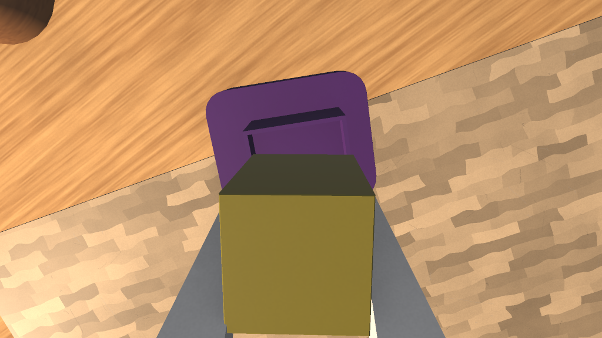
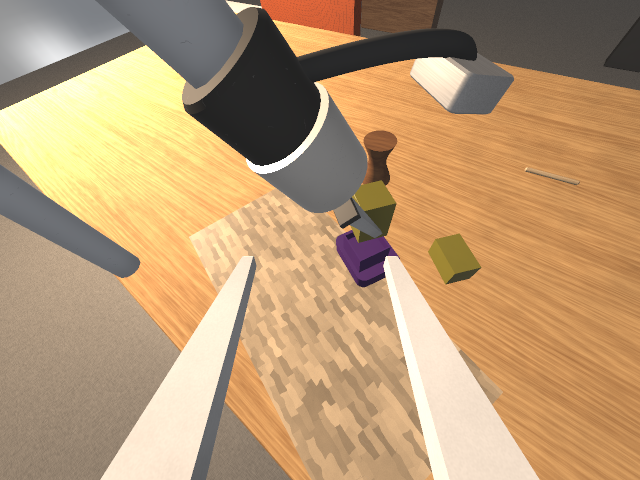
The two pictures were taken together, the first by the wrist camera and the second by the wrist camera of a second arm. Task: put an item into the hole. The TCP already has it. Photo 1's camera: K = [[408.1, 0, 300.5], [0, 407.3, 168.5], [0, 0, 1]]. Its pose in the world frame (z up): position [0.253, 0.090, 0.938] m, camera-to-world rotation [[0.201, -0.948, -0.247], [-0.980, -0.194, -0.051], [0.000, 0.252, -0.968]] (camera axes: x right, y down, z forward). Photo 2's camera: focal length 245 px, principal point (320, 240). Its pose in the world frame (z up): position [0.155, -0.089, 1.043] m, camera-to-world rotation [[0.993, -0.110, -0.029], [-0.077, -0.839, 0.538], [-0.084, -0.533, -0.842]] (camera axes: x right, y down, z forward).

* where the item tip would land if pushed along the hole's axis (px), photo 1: (302, 178)
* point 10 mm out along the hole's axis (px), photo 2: (367, 236)
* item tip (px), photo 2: (366, 227)
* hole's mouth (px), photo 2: (366, 240)
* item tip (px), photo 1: (303, 202)
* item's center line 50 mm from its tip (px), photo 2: (372, 198)
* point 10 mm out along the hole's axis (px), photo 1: (302, 179)
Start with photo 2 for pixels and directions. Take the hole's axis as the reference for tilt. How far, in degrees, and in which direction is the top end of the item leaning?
2° to the right
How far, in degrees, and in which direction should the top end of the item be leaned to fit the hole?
2° to the left
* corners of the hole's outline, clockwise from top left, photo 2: (345, 235), (371, 223), (388, 246), (360, 259)
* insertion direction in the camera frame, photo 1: [0.00, -0.25, 0.97]
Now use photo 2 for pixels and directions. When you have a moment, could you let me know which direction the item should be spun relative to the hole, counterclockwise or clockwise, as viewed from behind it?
Counterclockwise
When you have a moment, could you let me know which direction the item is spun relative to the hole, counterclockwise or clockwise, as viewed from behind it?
Clockwise
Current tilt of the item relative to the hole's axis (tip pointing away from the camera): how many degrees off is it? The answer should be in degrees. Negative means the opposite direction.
-3
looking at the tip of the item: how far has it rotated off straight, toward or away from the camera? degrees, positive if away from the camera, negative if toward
-3°
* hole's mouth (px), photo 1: (301, 173)
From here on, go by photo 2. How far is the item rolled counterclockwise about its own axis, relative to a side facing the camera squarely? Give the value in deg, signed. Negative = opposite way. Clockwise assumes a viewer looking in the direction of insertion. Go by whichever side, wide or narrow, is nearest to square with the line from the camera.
30
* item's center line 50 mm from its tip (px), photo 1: (297, 258)
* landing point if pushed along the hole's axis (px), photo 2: (364, 241)
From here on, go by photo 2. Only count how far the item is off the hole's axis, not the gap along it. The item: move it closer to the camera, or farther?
Farther
